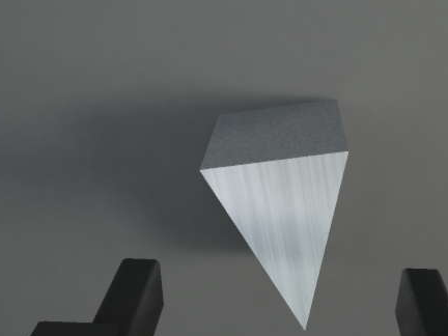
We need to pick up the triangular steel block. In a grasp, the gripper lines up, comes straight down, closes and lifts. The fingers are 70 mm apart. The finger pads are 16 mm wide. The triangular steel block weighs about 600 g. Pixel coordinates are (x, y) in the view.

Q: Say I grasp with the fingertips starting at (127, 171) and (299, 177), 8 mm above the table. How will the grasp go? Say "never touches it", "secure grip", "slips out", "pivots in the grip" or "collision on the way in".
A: collision on the way in
